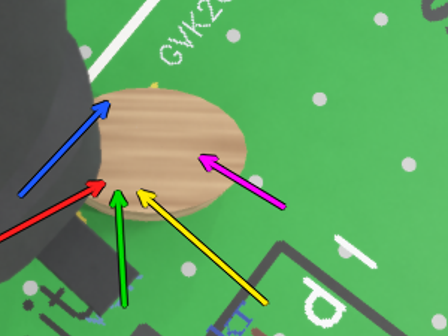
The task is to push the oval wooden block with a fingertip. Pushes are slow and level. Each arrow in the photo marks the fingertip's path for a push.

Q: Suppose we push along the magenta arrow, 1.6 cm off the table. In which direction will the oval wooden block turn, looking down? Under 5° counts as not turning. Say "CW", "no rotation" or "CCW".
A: CCW
